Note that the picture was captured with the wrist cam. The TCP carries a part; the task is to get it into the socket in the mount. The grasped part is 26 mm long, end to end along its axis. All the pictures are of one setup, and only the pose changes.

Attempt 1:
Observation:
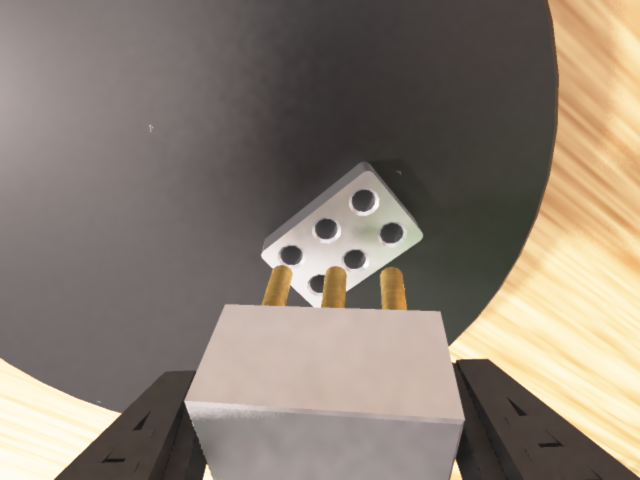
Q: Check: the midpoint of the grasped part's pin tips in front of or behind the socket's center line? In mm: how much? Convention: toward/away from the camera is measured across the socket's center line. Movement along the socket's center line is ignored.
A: behind, 2.2 mm
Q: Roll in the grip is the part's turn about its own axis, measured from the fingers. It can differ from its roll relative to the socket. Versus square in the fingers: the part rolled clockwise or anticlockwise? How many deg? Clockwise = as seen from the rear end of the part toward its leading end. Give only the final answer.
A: 0 degrees
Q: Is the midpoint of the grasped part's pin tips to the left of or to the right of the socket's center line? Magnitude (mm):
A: left, 1.8 mm
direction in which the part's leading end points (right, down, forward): [0.12, -0.54, 0.83]

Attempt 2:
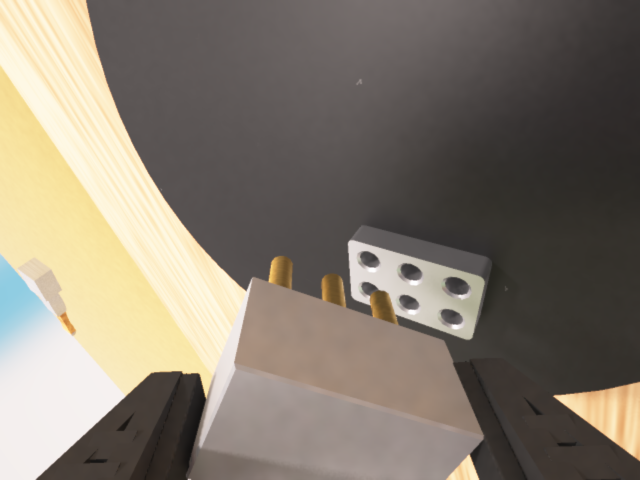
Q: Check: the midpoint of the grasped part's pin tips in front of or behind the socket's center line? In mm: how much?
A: in front, 5.1 mm
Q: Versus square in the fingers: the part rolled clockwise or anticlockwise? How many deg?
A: clockwise, 25 degrees
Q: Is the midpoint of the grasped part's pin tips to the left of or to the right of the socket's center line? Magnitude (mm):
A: left, 11.0 mm
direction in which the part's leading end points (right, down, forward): [0.00, -0.47, 0.88]

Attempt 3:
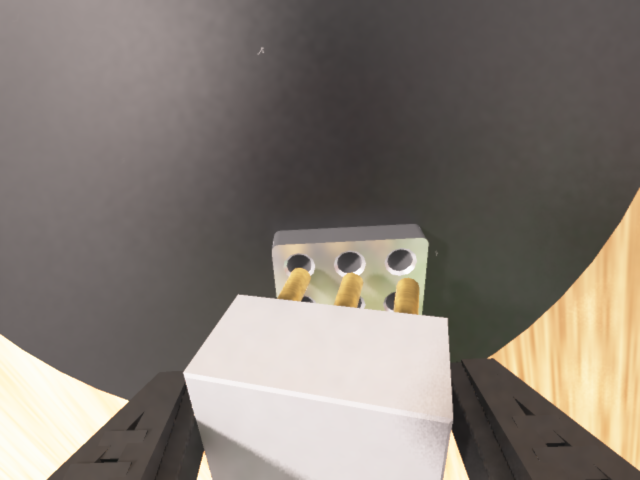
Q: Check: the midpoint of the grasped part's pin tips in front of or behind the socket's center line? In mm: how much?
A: behind, 0.3 mm
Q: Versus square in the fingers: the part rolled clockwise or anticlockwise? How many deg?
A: 0 degrees
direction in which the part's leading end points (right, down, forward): [0.26, -0.46, 0.85]

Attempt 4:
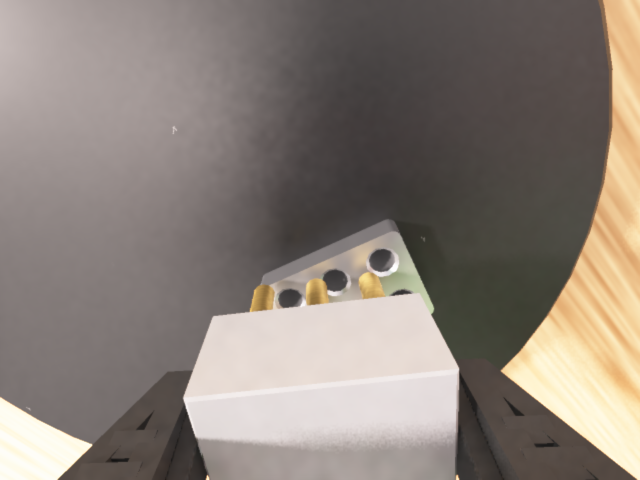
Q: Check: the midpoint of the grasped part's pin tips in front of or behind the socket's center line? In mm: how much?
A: 0.0 mm
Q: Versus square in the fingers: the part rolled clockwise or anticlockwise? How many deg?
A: anticlockwise, 4 degrees
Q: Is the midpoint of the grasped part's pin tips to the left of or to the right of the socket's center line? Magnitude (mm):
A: left, 4.2 mm
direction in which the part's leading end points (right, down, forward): [-0.01, -0.39, 0.92]

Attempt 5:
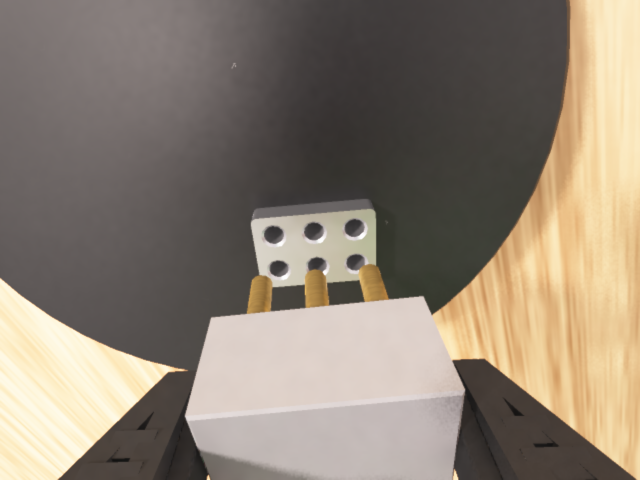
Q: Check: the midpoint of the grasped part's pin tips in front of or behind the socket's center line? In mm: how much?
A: in front, 3.1 mm
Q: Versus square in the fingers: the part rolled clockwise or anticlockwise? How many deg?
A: anticlockwise, 3 degrees
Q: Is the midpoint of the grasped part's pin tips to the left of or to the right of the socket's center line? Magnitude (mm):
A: left, 0.2 mm
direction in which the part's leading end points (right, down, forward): [-0.03, -0.50, 0.87]

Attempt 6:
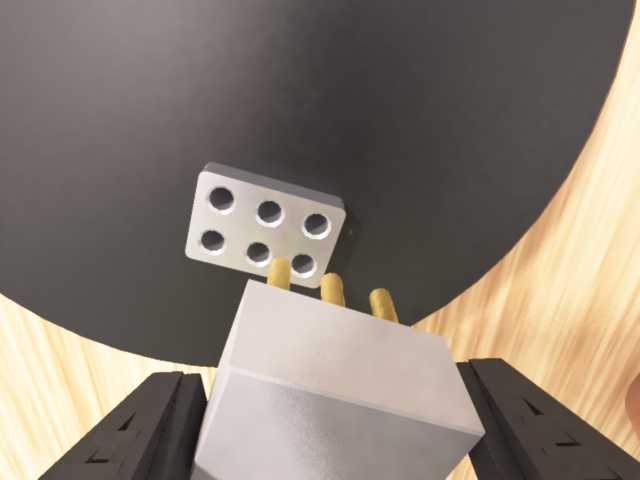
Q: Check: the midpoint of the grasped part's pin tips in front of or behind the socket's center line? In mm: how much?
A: behind, 6.2 mm
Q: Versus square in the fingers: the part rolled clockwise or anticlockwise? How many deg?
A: clockwise, 23 degrees
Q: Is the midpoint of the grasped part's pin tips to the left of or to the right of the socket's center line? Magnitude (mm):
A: right, 10.0 mm
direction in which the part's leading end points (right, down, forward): [0.00, -0.47, 0.88]
